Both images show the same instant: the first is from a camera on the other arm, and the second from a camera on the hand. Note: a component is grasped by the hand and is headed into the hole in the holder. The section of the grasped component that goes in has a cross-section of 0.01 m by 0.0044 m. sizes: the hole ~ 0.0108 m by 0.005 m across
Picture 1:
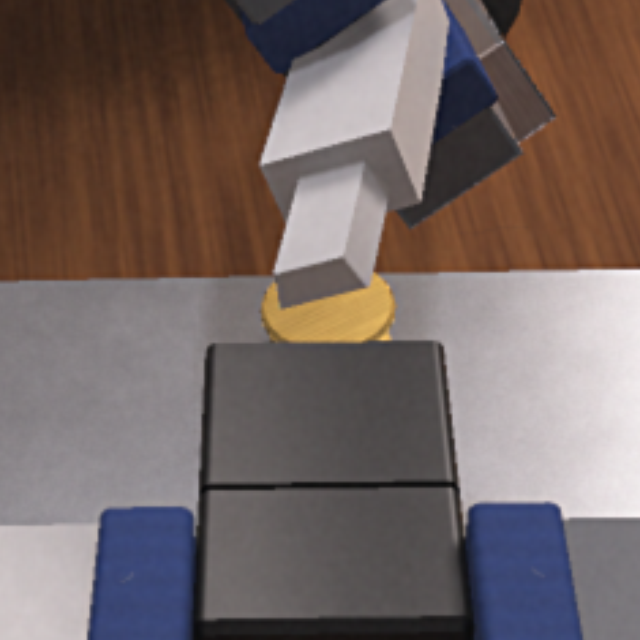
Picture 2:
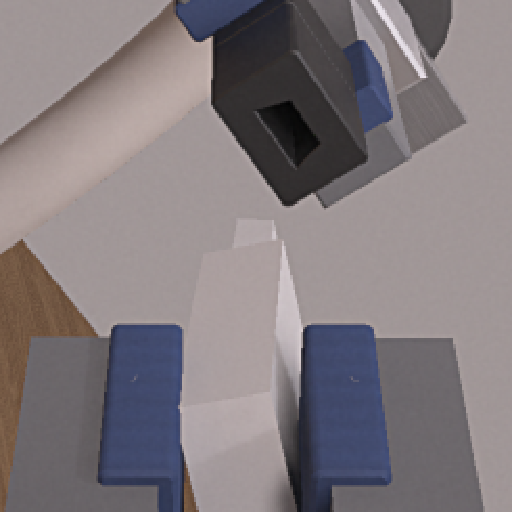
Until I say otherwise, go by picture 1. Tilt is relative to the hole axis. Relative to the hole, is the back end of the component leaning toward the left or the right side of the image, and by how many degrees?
Toward the right side, 9 degrees
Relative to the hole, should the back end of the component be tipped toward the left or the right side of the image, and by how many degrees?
Toward the left side, 9 degrees
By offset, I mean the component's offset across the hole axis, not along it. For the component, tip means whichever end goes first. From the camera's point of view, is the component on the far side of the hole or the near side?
The far side
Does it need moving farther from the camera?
No.
